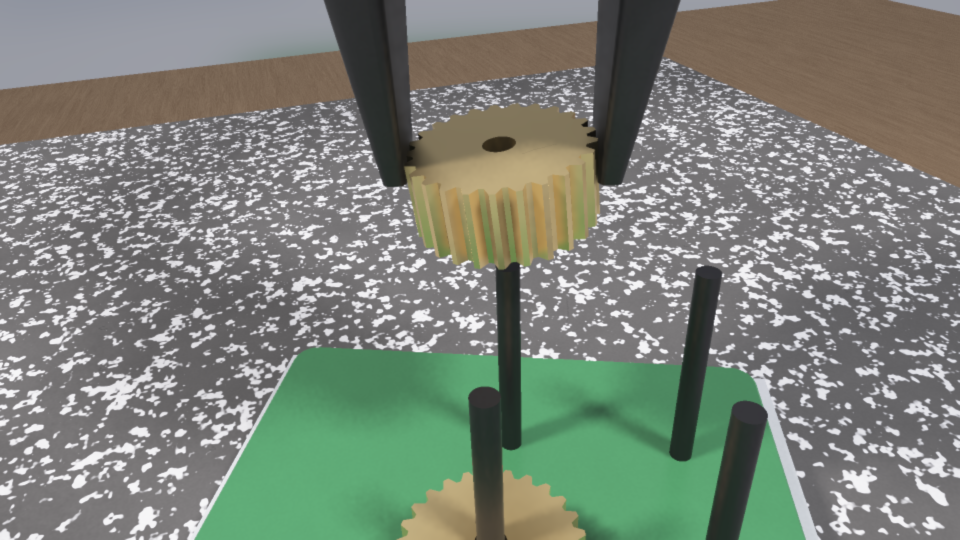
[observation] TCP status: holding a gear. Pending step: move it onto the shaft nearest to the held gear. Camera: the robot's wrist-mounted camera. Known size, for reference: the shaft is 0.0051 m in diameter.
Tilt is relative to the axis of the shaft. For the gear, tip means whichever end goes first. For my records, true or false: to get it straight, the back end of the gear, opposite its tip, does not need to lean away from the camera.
False
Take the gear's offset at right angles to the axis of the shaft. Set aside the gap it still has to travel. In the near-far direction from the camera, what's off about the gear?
It's too near the camera.
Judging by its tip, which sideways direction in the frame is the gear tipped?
Right
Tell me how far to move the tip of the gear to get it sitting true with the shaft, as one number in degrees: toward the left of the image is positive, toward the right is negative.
5°
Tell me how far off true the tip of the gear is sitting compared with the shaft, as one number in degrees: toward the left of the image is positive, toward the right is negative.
-5°
